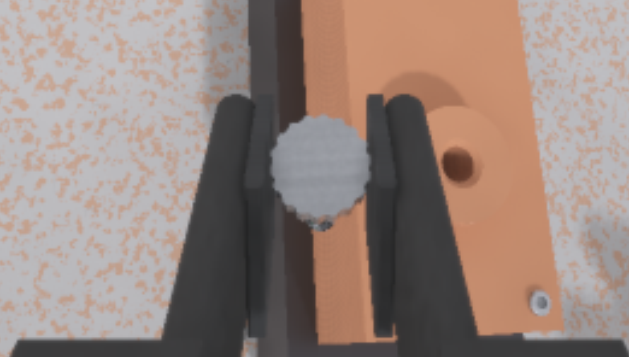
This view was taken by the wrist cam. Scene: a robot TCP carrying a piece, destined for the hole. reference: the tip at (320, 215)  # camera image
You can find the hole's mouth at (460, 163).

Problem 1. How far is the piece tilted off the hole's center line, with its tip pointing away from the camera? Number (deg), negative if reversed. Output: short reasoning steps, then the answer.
Tip at (320, 215)
30 mm back along its center line: (320, 183)
If it were straight, that would be at (382, 190)
The difference has a component of 51.7 px closer to the camera
At about 6.02 px/mm, that's 51.7 / 6.02 = 8.6 mm
Its back end leans asin(8.6 / 30) = 17° that way, so its tip points farther from the camera
=> +17
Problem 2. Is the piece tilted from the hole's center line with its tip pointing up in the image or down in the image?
Down
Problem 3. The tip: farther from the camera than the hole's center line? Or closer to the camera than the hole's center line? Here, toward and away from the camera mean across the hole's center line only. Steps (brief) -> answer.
Tip at (320, 215), hole at (460, 163)
Gap along the axis ≈ 8.8 mm
Pushed straight in, it lands at (305, 221)
Its miss has a component of 165.3 px closer to the camera
Scale that way ≈ 4.62 px/mm
Offset = 165.3 / 4.62 = 35.8 mm
=> Closer
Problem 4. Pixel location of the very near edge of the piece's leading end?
(305, 221)
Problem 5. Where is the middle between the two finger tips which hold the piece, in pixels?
(320, 160)
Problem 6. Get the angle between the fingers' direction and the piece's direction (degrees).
40
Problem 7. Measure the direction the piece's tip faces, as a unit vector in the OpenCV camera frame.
[0.00, 0.43, 0.90]
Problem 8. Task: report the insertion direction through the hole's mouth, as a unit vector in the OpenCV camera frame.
[-0.32, 0.39, 0.86]
